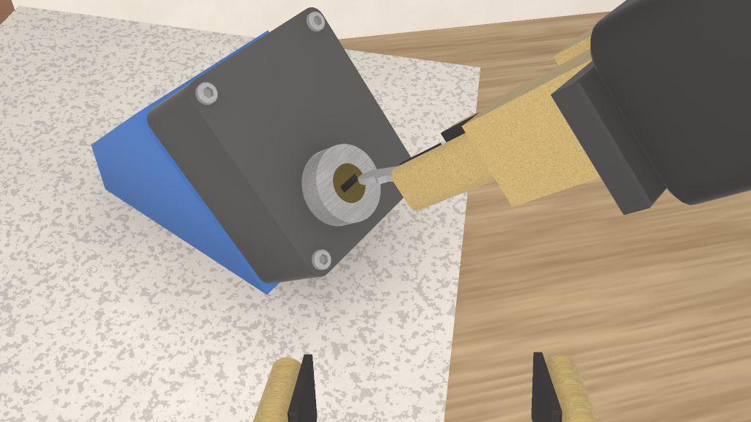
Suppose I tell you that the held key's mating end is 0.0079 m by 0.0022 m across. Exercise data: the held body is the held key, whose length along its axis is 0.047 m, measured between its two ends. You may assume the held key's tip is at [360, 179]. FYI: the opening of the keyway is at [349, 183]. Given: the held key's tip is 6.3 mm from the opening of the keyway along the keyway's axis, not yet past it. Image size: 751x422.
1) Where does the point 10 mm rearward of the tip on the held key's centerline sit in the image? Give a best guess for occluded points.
[381, 176]
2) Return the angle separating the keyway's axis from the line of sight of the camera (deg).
38
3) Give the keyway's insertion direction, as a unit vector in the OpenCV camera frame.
[-0.62, 0.15, 0.77]
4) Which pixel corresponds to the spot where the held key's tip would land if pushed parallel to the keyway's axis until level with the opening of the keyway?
[349, 182]
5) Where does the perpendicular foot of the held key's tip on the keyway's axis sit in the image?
[360, 179]
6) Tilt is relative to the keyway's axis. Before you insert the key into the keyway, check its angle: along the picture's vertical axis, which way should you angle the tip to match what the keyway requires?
Down
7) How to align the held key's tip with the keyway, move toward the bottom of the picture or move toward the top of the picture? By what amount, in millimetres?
0.2 mm down
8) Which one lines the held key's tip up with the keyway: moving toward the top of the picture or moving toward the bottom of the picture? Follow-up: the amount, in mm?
0.2 mm down
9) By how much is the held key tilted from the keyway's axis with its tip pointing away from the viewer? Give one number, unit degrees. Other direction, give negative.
-5
